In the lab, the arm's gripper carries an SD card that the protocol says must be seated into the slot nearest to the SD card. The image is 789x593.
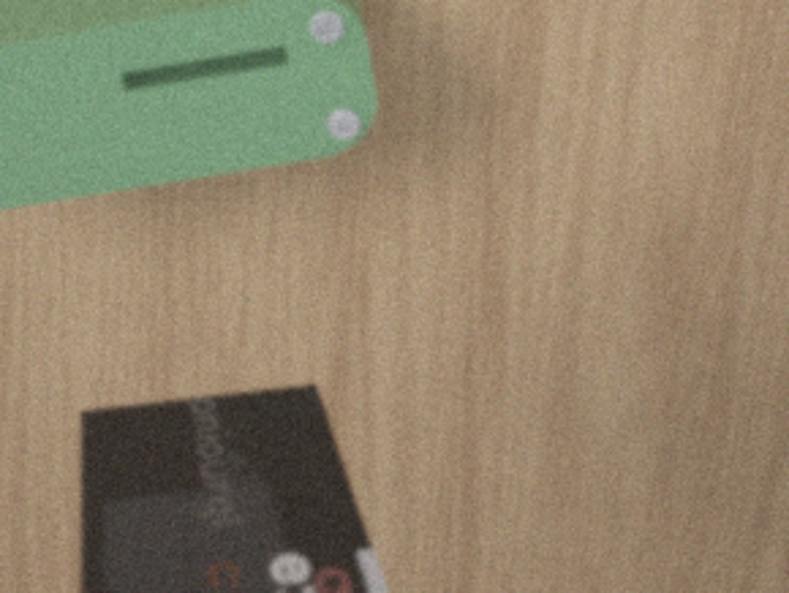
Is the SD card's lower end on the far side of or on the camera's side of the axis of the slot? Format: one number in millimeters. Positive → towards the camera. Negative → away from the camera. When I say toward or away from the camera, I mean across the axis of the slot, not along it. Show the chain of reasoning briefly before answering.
Leading end at (201, 404), slot at (205, 68)
Gap along the axis ≈ 51.2 mm
Pushed straight in, it lands at (226, 155)
Its miss has a component of 83.5 px away from the camera
Scale that way ≈ 6.05 px/mm
Offset = 83.5 / 6.05 = 13.8 mm
So: -13.8
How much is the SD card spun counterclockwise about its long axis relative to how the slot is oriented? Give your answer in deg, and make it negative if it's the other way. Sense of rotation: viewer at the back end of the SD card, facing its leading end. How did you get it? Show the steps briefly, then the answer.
Across its leading end, its midline runs from (80, 418) to (315, 390)
Matched to the slot, that would run from (83, 439) to (314, 370)
So it's rolled about 12° clockwise
So: -12
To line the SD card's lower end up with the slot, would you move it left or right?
Left
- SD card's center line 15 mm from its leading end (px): (221, 524)
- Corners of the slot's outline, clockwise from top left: (120, 73), (285, 45), (289, 64), (125, 91)
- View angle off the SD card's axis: 40°
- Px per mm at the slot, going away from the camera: 6.2
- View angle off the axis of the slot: 24°
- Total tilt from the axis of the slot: 11°
